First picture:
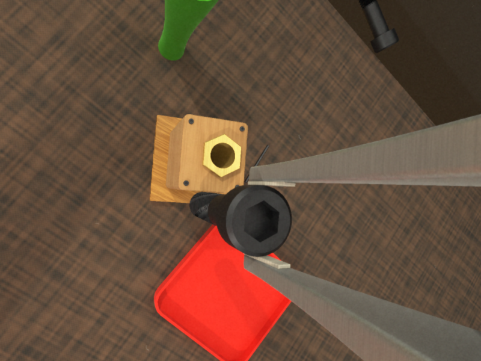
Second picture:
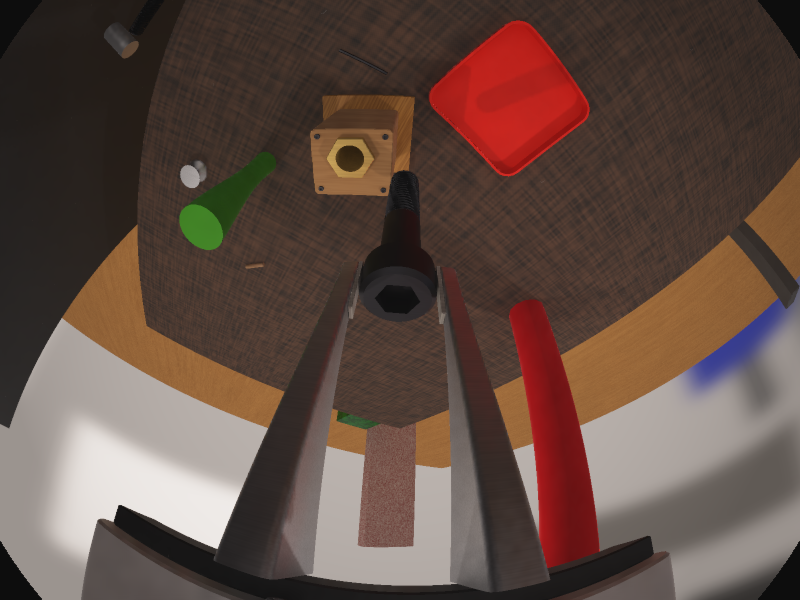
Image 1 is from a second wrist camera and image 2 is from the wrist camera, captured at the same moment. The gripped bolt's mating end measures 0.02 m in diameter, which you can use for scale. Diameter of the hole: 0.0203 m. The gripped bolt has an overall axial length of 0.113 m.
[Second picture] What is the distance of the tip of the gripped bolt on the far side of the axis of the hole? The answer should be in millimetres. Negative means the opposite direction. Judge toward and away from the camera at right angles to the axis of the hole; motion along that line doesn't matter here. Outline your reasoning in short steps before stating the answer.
The second picture: tip at [404, 182], hole at [349, 158]
The first picture: tip at [201, 204], hole at [222, 155]
Let g be the gap along the axis, d the offset away from the second picture's camera, and s the offset to the right in the second picture
s ≈ 41.5 mm
In the second picture it looks -3.9 mm out along the axis: 0.37 g + 0.89 d - 0.25 s = -3.9
In the first picture it looks -25.3 mm out along the axis: 0.29 g - 0.79 d - 0.54 s = -25.3
Solving: g = 4.6 mm, d = 5.4 mm
Final answer: 5.4

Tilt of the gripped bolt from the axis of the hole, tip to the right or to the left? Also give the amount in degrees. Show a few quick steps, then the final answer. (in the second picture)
Tip at [404, 182]
50 mm back along its center line: [402, 217]
If it were straight, that would be at [402, 218]
The difference has a component of 0.2 px to the left
At about 1.78 px/mm, that's 0.2 / 1.78 = 0.1 mm
Its tail end leans asin(0.1 / 50) = 0° that way
Final answer: 0 degrees
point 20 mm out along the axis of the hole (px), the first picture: [230, 153]
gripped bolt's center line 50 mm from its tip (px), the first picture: [220, 209]
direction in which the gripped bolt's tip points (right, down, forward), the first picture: [-0.35, 0.00, 0.94]
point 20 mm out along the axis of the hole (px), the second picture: [344, 168]
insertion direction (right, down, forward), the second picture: [0.04, -0.73, 0.68]
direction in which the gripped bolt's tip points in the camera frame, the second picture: [0.04, -0.72, 0.69]
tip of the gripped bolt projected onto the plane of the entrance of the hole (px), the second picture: [404, 180]
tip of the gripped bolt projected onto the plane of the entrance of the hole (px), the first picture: [200, 204]

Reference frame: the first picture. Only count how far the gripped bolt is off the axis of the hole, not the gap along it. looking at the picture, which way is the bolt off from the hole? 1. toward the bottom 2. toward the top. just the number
1

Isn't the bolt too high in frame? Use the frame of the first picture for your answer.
No

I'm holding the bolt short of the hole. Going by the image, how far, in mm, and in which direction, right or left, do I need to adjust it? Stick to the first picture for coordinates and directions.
17.8 mm, right
